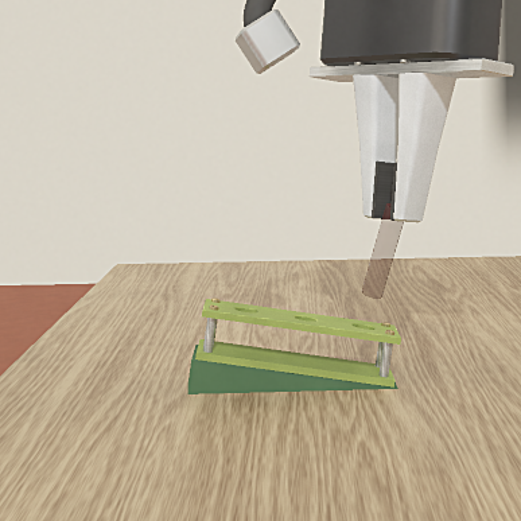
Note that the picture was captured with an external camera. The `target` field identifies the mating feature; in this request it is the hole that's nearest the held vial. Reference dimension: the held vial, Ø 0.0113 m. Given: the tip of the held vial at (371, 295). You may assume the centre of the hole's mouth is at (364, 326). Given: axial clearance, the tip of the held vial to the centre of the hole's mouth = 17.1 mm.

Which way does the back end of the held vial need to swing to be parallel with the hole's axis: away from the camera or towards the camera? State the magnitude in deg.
8 degrees away
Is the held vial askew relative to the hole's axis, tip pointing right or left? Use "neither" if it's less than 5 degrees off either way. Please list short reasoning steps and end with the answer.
Tip at (371, 295)
30 mm back along its center line: (386, 242)
If it were straight, that would be at (379, 238)
The difference has a component of 7.4 px right
At about 1.91 px/mm, that's 7.4 / 1.91 = 3.9 mm
Its back end leans asin(3.9 / 30) = 7° that way, so its tip points left
=> left
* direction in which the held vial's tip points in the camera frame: [-0.26, 0.95, 0.18]
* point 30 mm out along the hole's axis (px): (372, 270)
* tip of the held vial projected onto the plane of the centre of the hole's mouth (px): (366, 327)
